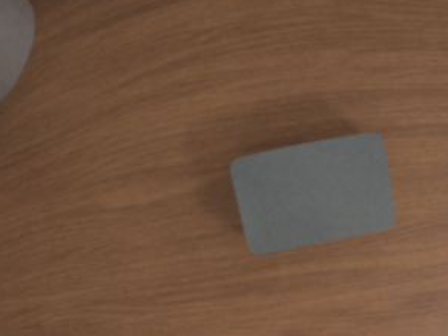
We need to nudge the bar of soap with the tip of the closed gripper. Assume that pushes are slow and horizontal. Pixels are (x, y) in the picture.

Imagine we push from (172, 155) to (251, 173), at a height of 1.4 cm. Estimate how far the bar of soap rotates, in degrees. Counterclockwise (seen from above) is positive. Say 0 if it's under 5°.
0
